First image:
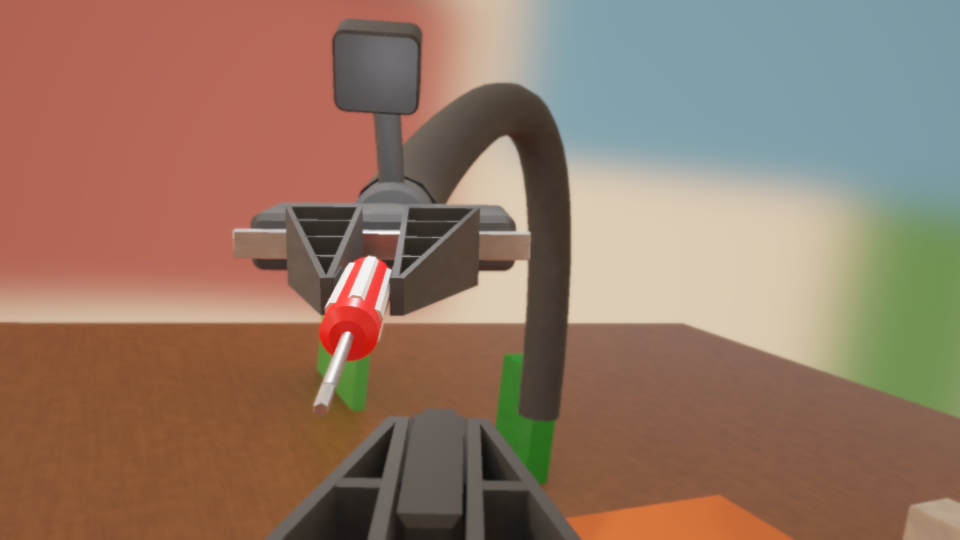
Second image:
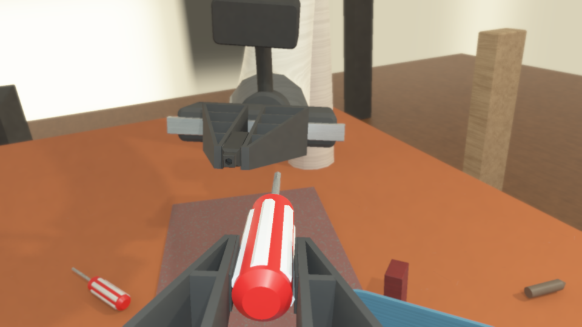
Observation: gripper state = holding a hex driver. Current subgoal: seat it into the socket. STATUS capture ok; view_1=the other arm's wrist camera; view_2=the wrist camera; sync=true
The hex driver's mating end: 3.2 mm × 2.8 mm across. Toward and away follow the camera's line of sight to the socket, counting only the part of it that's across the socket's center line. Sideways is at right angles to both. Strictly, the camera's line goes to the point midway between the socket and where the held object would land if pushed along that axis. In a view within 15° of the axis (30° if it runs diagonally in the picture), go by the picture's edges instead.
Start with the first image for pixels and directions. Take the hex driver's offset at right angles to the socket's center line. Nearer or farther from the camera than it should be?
farther
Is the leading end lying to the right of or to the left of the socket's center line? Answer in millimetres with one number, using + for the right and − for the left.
-23.3
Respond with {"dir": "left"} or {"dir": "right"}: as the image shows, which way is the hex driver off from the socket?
{"dir": "left"}
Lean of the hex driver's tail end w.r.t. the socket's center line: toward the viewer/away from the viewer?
Toward
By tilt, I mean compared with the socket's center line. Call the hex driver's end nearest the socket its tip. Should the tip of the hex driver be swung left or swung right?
It should be swung left.
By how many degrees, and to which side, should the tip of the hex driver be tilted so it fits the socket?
2° to the left
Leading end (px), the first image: (320,409)
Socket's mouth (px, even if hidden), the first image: (439,423)
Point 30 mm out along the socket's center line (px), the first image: (445,367)
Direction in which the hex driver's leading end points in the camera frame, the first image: [0.04, 0.26, -0.97]
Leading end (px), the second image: (277,174)
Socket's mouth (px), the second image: (228,161)
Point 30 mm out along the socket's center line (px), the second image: (215,184)
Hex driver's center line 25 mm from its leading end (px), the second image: (275,194)
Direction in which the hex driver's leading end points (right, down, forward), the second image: [0.01, -0.29, 0.96]
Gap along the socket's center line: 9.4 mm
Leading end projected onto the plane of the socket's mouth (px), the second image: (279,167)
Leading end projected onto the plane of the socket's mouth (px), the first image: (310,430)
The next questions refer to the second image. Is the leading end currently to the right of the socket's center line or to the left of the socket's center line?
Right
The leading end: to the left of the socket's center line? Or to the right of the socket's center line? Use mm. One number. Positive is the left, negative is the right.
-23.9
